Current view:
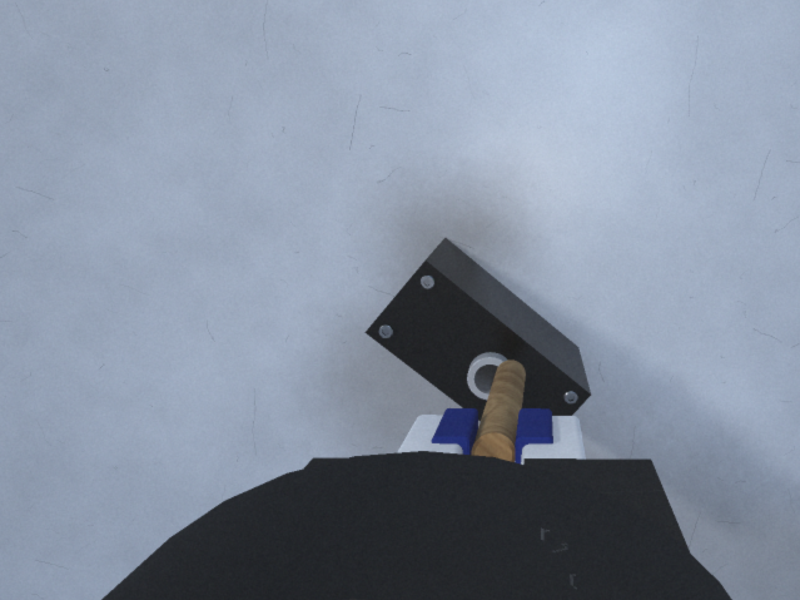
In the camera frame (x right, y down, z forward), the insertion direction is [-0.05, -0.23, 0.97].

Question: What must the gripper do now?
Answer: Tilt the held component's tail end 2° right and 6° farther from the camera, pivoting on its leading end. Shift the held component 7 mm left and 6 mm farther from the camera. Then push it straight in.
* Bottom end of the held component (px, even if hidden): (510, 373)
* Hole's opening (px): (489, 379)
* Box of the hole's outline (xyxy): [474, 364, 505, 394]
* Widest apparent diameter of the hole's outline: 32 px
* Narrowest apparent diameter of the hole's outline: 30 px
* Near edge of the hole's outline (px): (491, 364)
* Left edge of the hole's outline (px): (474, 377)
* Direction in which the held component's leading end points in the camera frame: [-0.02, -0.12, 0.99]
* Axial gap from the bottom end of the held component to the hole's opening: 10 mm
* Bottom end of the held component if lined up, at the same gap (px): (488, 389)
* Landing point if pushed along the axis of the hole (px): (511, 364)
